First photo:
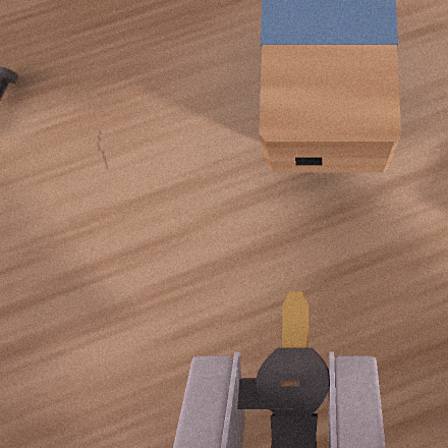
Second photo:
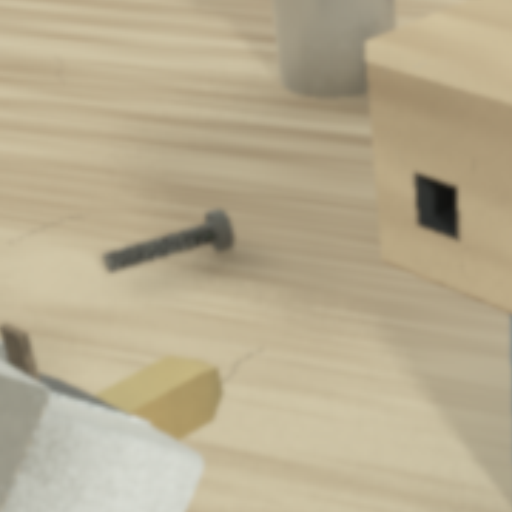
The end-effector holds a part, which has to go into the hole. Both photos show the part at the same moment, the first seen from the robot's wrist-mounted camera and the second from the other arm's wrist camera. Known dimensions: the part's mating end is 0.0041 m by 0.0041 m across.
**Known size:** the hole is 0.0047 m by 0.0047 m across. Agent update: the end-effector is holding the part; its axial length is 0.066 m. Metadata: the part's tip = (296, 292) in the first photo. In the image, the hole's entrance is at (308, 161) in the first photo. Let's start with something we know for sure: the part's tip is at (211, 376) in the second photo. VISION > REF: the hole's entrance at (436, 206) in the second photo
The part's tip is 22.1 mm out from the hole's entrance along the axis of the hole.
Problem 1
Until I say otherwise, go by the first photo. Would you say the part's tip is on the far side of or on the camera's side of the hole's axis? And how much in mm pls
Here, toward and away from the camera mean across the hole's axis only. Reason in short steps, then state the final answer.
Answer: The first photo: leading end at (296, 292), hole at (308, 161)
The second photo: leading end at (211, 376), hole at (436, 206)
Let g be the gap along the axis, d the offset away from the first photo's camera, and s the offset to the right in the first photo
s ≈ -2.1 mm
In the first photo it looks 22.8 mm out along the axis: 0.95 g + 0.31 d = 22.8
In the second photo it looks 3.7 mm across the axis (down is positive): 0.82 d + 0.57 s = 3.7
Solving: g = 22.1 mm, d = 6.0 mm
=> Far side, 6.0 mm

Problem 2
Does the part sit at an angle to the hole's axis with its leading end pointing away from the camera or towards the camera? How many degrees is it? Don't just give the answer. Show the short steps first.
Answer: Leading end at (296, 292)
20 mm back along its center line: (294, 417)
If it were straight, that would be at (294, 417)
The difference has a component of 0.2 px away from the camera
At about 0.5 px/mm, that's 0.2 / 0.5 = 0.4 mm
Its back end leans asin(0.4 / 20) = 1° that way, so its leading end points towards the camera
=> Towards, 1°

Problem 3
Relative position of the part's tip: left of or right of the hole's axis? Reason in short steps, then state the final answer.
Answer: Leading end at (296, 292), hole at (308, 161)
Gap along the axis ≈ 22.1 mm
Pushed straight in, it lands at (297, 171)
Its miss has a component of 11.5 px left
Scale that way ≈ 5.49 px/mm
Offset = 11.5 / 5.49 = 2.1 mm
=> Left

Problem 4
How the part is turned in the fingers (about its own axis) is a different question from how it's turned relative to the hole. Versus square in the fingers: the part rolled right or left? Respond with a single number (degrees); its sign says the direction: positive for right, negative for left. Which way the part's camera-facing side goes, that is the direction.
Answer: -2

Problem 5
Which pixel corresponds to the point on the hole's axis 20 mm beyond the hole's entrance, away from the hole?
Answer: (308, 275)

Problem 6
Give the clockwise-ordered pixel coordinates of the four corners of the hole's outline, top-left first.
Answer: (295, 157), (322, 157), (322, 165), (295, 165)

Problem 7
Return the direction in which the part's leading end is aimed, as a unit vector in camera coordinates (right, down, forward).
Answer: [0.00, -0.95, 0.32]

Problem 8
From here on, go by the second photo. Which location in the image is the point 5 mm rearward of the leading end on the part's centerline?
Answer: (158, 405)

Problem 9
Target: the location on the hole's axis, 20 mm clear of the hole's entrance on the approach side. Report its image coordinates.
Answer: (243, 303)

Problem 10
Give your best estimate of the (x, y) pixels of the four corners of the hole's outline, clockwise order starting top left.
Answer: (413, 171), (457, 186), (460, 241), (417, 225)

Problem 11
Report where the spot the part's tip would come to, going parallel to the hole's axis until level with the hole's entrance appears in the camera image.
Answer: (420, 265)

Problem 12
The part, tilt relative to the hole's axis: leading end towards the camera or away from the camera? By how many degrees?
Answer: Towards, 1°
